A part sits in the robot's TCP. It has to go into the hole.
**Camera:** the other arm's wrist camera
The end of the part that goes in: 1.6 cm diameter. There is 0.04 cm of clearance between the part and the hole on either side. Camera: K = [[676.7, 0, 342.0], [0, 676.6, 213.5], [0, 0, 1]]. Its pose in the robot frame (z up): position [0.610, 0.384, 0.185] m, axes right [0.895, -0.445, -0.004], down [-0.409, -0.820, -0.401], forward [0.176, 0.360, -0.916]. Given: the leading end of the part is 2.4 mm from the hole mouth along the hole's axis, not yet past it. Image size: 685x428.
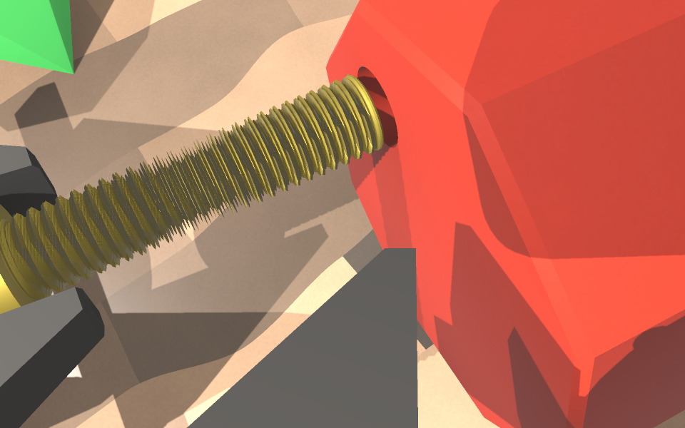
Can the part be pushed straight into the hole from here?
Yes. It's lined up and straight, so push it straight in.
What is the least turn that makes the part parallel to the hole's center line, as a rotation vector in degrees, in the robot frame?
[0, 0, 0]
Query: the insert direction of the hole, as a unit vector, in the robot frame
[1.00, 0.00, 0.00]
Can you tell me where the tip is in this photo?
(366, 111)
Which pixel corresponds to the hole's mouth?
(377, 107)
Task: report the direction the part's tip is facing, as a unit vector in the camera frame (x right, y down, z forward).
[0.90, -0.41, 0.18]
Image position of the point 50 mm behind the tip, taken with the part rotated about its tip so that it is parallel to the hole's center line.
(117, 218)
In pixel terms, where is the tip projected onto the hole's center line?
(366, 112)
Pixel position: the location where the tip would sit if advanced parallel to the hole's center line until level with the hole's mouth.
(377, 107)
